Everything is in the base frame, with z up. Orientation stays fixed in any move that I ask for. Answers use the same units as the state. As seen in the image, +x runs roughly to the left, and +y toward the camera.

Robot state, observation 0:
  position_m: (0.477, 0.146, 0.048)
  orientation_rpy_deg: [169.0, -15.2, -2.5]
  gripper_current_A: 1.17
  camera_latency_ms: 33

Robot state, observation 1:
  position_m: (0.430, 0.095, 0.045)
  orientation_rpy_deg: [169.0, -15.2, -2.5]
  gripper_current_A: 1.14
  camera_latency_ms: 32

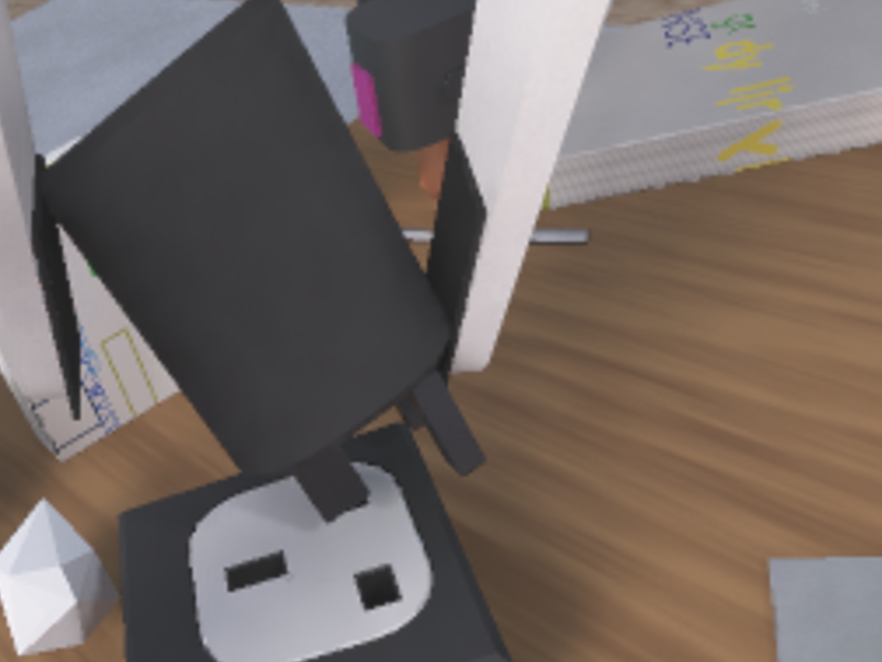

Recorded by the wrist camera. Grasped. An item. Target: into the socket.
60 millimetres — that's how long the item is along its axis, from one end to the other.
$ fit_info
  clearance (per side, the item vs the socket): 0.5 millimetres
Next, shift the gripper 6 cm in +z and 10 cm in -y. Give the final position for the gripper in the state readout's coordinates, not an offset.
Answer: (0.430, -0.005, 0.105)
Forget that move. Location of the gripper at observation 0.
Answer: (0.477, 0.146, 0.048)
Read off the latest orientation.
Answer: [169.0, -15.2, -2.5]
